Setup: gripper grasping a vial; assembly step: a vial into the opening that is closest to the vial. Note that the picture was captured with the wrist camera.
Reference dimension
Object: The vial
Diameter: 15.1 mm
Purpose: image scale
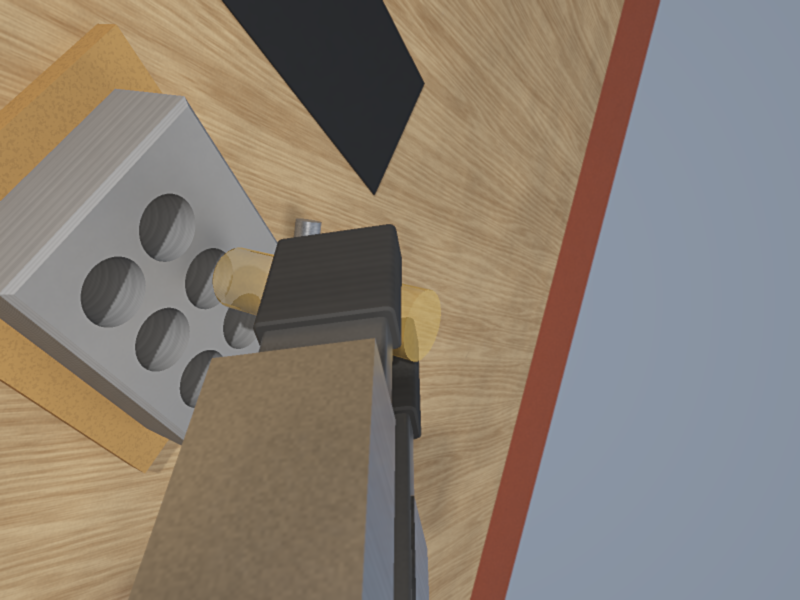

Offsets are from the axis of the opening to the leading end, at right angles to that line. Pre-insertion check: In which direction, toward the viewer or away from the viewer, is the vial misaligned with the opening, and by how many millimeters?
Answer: Away from the viewer, 0.7 mm
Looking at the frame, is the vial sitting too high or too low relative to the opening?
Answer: Too high
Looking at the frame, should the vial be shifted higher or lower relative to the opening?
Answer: Lower
